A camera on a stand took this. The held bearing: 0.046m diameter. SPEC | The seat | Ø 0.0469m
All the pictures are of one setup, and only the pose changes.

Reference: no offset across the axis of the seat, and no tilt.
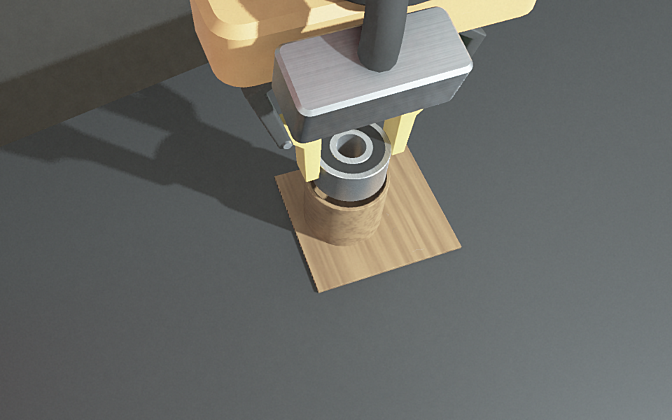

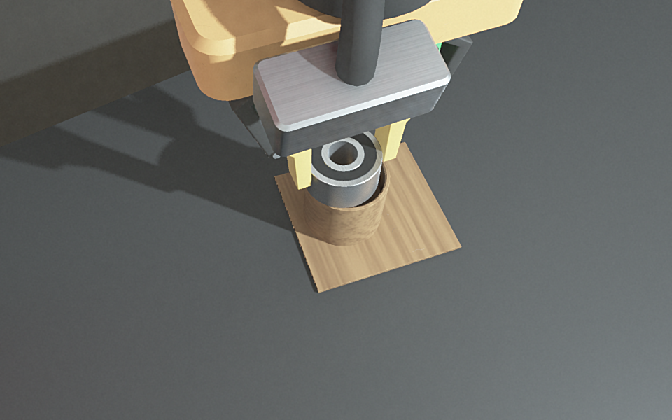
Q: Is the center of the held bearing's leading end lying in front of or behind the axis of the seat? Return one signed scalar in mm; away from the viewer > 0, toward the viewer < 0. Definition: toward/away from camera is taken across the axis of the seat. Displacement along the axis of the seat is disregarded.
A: -2.3
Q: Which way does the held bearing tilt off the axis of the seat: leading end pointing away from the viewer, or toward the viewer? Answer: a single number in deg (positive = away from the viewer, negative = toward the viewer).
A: 0
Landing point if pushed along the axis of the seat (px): (340,176)
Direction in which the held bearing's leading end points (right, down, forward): [-0.04, 0.53, 0.85]

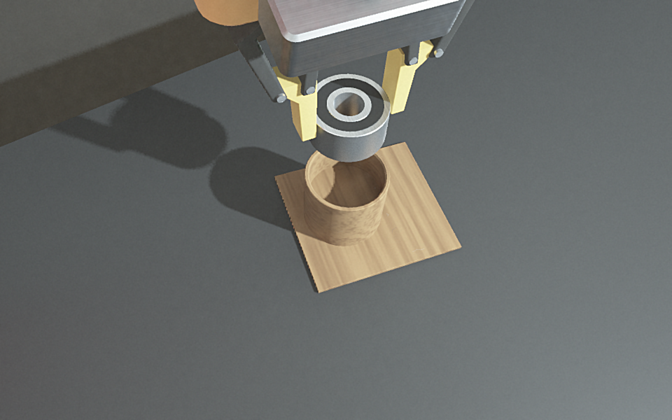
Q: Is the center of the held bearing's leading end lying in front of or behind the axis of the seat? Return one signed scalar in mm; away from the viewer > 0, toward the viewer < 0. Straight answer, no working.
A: +12.7
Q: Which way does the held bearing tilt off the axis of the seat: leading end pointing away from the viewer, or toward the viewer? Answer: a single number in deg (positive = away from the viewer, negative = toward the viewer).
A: +1
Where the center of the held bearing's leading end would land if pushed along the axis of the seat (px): (343,156)
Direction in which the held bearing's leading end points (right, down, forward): [-0.04, 0.52, 0.85]

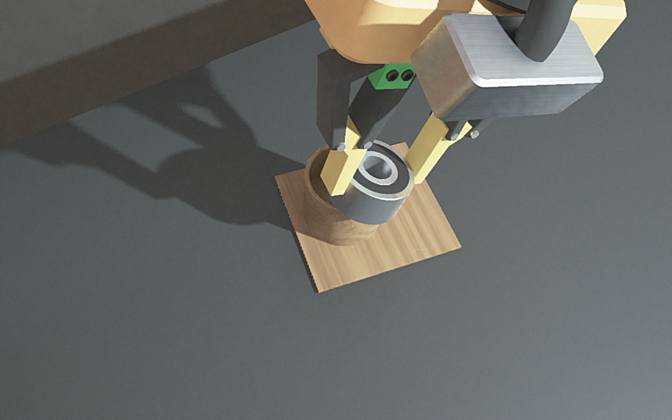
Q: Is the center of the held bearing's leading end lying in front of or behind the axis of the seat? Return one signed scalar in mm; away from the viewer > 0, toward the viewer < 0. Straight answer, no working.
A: -17.5
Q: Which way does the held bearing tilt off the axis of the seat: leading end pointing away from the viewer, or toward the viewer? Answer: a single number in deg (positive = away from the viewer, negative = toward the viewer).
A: -11
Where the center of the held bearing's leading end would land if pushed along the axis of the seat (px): (361,200)
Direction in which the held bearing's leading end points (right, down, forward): [-0.33, 0.61, 0.72]

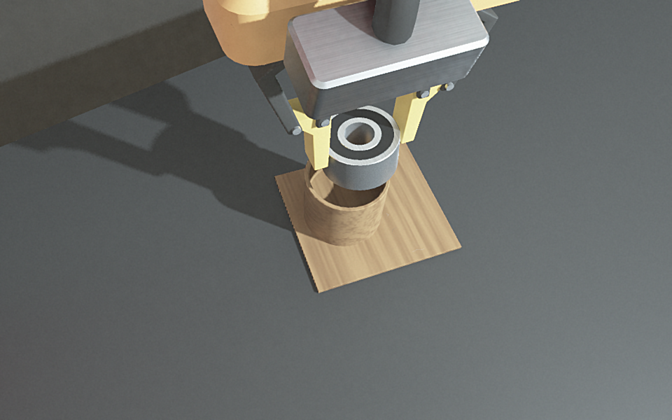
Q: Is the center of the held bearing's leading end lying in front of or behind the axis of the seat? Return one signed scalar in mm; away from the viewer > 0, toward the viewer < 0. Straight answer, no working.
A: +3.1
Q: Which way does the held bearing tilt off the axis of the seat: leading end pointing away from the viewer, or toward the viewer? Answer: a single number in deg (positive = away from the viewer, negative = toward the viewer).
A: -2
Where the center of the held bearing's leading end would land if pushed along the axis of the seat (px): (357,171)
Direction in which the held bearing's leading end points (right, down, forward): [0.02, 0.57, 0.82]

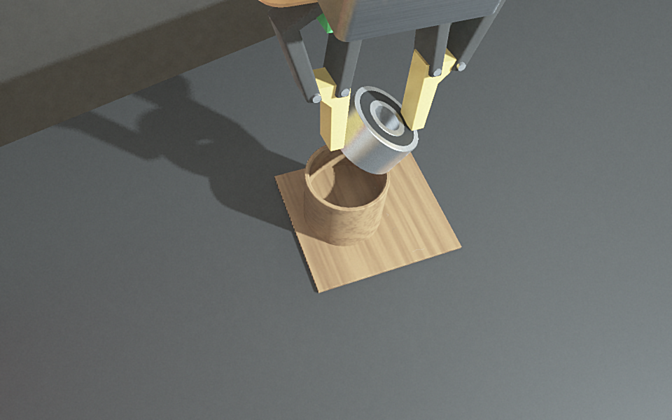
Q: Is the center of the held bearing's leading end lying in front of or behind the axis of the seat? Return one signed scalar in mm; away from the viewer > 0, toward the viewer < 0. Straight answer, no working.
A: +8.8
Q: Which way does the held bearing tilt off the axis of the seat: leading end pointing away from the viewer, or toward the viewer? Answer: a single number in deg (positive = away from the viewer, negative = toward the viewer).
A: -12
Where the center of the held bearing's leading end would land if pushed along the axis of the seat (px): (359,164)
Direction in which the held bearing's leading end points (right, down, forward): [-0.58, 0.52, 0.63]

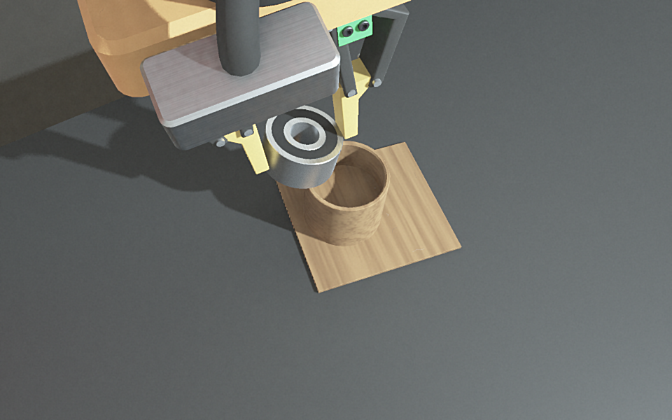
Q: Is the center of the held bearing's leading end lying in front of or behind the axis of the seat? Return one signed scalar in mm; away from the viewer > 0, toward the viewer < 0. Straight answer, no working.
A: +5.7
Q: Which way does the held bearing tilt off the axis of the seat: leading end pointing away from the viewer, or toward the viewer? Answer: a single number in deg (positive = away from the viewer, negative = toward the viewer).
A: -5
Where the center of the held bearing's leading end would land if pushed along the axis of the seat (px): (297,162)
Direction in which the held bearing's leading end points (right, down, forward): [-0.24, 0.57, 0.79]

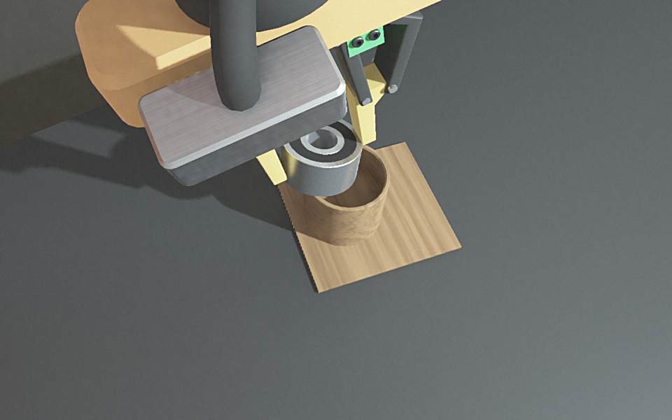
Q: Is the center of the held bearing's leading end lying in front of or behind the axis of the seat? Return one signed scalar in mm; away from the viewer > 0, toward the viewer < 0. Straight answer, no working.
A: -5.8
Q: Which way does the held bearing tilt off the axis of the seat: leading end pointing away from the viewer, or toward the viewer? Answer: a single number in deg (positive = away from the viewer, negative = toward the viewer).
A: -11
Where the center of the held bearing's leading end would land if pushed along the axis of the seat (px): (317,179)
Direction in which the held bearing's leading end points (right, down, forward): [-0.13, 0.67, 0.73]
